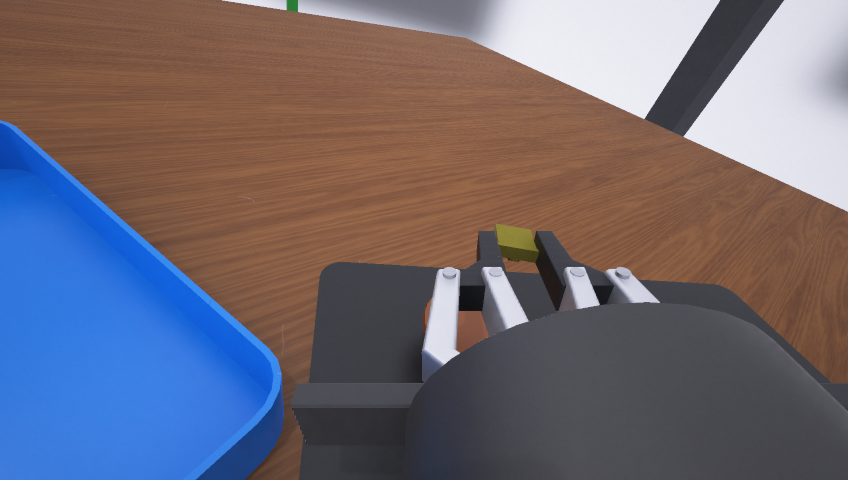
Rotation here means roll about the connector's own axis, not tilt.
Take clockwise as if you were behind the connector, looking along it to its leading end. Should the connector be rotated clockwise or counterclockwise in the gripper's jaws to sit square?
Counterclockwise
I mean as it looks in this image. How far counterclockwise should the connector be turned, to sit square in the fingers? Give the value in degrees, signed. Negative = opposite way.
8
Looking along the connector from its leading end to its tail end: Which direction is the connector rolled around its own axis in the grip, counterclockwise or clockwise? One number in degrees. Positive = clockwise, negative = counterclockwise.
-8
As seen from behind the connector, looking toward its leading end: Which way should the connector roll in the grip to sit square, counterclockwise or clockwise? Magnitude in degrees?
8° counterclockwise
